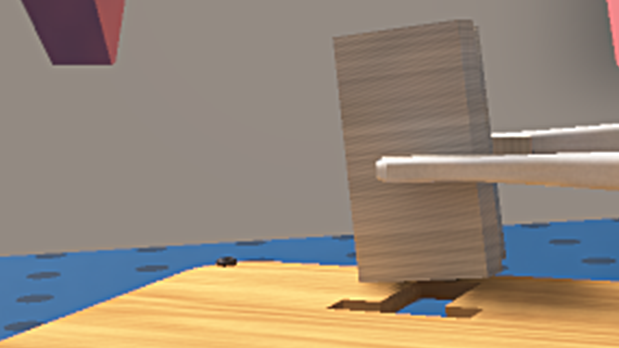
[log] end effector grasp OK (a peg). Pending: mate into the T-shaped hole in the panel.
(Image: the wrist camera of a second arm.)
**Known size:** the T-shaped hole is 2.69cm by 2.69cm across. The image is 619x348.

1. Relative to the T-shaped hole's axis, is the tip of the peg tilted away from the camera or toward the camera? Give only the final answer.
toward
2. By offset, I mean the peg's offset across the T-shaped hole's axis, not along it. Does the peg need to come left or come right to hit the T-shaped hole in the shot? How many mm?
Left, 5.3 mm
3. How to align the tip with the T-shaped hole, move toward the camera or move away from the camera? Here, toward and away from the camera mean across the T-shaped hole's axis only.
toward
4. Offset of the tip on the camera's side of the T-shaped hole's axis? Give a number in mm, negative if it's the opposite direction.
-16.6
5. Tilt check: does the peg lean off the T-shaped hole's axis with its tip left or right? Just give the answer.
right
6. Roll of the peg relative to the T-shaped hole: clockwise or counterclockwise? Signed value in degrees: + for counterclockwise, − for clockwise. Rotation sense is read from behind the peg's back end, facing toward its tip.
-4
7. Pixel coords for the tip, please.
(451, 269)
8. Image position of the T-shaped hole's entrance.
(424, 296)
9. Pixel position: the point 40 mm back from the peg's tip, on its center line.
(427, 62)
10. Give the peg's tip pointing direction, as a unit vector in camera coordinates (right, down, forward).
[0.11, 0.99, -0.13]
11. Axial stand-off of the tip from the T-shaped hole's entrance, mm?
1.4 mm
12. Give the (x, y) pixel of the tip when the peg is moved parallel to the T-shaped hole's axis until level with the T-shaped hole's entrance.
(451, 277)
